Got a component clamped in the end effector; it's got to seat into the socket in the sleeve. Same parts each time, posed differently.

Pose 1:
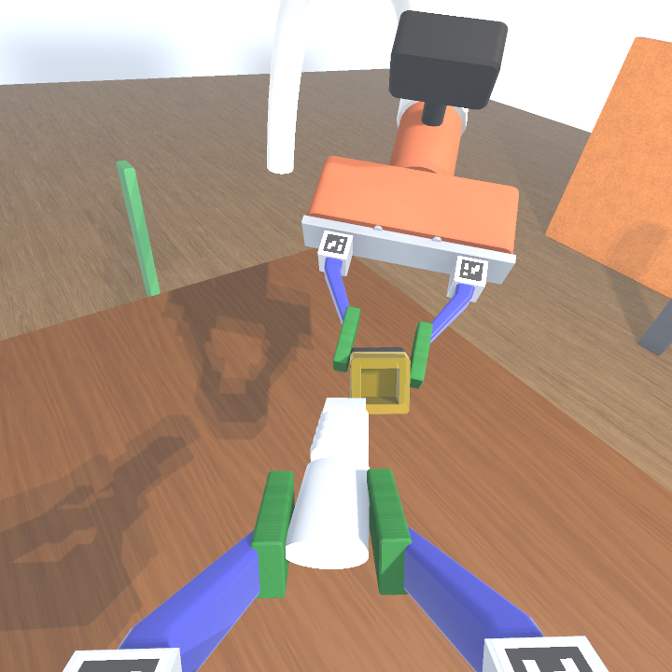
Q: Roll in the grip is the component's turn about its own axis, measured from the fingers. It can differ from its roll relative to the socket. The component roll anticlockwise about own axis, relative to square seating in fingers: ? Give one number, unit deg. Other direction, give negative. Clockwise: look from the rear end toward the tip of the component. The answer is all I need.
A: 0
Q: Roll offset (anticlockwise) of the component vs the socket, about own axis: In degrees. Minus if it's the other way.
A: 0
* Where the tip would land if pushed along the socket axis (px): [345, 391]
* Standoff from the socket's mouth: 30.5 mm

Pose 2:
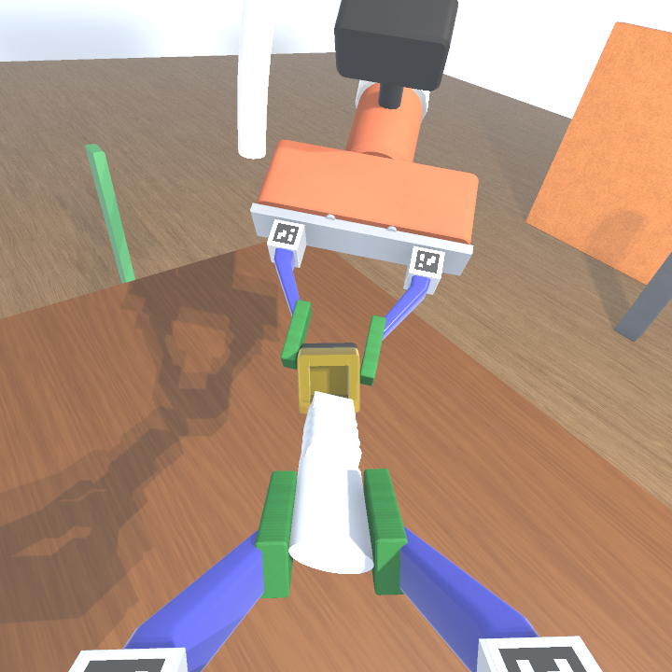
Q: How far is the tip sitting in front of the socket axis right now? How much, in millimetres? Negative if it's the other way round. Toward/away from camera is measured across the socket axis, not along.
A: -4.6
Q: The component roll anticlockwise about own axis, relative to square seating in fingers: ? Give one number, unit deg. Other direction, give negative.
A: -15
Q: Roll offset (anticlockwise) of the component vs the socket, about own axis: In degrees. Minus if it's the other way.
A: -15
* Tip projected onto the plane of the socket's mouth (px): [329, 394]
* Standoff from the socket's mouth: 21.1 mm

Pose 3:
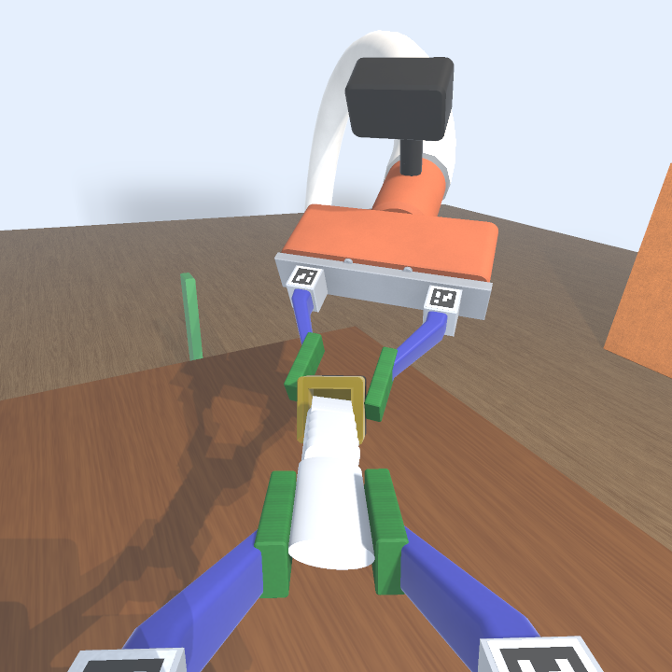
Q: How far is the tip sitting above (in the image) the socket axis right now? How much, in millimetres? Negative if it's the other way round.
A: -1.9
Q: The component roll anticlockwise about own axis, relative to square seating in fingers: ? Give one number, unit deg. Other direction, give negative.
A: -9
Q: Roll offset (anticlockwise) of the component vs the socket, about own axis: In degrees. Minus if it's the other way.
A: -9
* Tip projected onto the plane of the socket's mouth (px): [330, 414]
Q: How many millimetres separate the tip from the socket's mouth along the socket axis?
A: Can't tell exactly from nearly end-on: about 0 to 14 mm. A look from the side would settle it.

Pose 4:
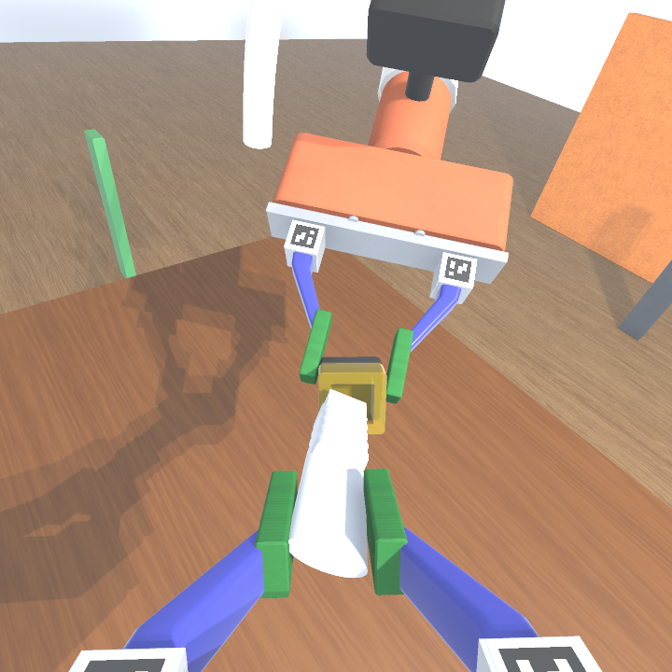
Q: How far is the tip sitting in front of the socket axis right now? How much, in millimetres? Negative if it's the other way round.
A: -1.5
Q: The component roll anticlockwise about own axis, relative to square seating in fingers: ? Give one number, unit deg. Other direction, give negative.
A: -23
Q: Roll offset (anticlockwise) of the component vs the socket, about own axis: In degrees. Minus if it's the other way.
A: -22
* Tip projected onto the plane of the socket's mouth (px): [340, 408]
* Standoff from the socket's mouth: 3.0 mm

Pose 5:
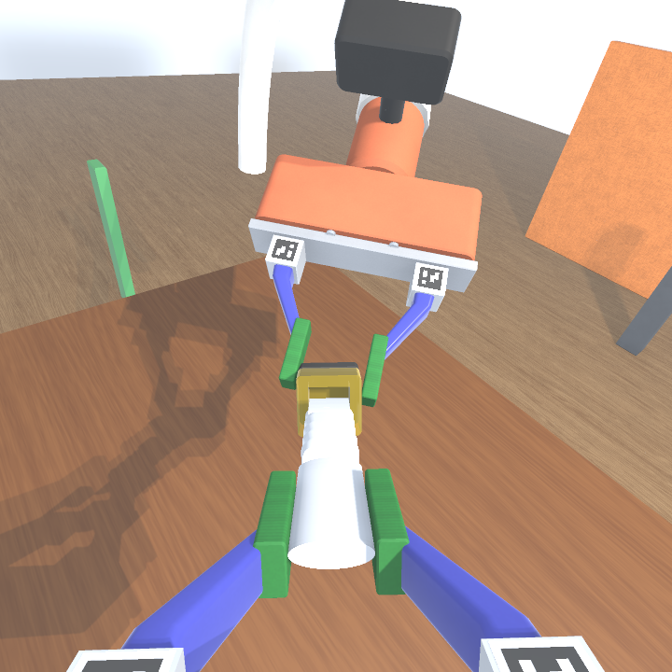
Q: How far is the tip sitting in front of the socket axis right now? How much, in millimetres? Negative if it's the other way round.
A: 0.0
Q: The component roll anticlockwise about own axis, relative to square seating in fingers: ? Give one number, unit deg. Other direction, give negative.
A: 0
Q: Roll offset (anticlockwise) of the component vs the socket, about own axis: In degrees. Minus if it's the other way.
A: 0
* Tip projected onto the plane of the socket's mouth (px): [329, 406]
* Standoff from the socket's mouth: 10.4 mm

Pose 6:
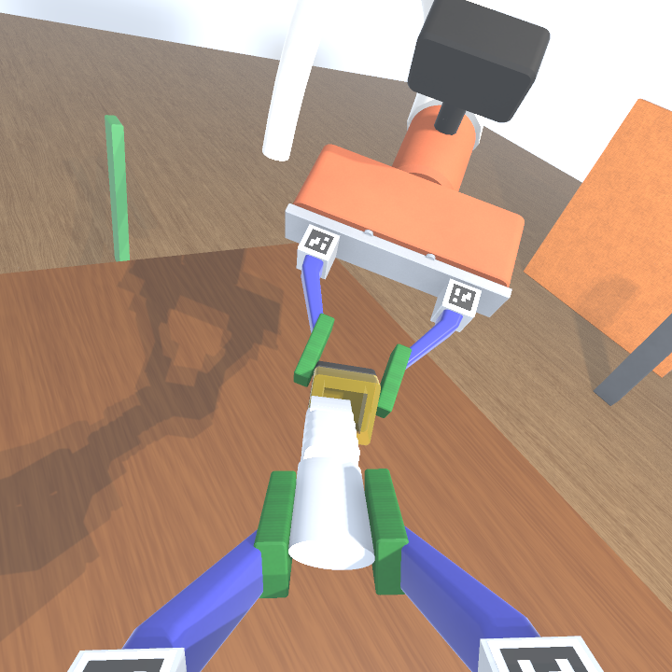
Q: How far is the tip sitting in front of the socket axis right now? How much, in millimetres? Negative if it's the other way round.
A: -0.7
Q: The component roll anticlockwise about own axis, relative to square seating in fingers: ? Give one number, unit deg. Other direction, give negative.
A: -9
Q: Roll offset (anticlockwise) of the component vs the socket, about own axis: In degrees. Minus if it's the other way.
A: +2
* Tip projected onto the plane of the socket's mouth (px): [328, 413]
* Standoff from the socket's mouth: 2.3 mm

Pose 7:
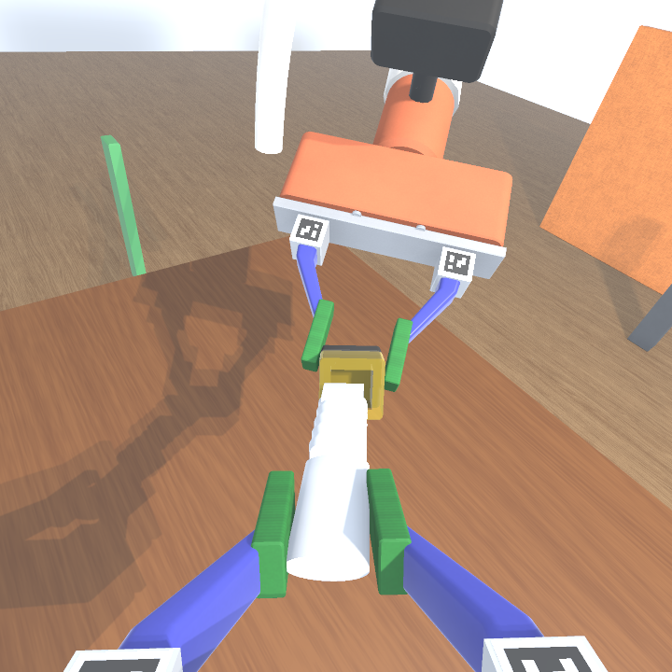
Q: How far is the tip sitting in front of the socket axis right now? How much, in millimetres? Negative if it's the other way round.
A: 0.0
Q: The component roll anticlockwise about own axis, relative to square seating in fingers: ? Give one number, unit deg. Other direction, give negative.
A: 0
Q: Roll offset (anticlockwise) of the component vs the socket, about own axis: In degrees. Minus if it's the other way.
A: +2
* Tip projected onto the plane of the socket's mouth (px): [343, 390]
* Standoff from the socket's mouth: 11.3 mm

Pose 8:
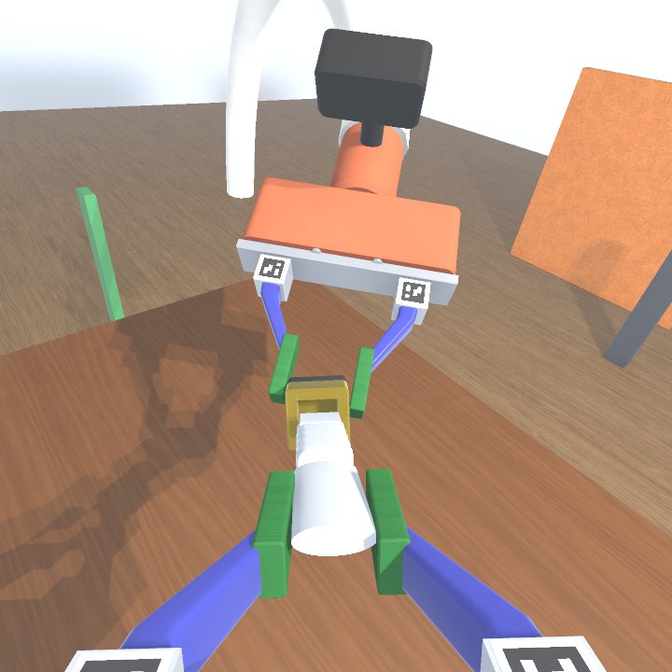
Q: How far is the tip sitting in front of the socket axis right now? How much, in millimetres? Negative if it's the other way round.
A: -0.4
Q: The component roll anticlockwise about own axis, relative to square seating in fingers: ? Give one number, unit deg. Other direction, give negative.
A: 0
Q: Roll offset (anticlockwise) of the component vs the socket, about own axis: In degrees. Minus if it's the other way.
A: -1
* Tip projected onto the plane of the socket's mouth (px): [319, 420]
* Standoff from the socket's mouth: 13.3 mm
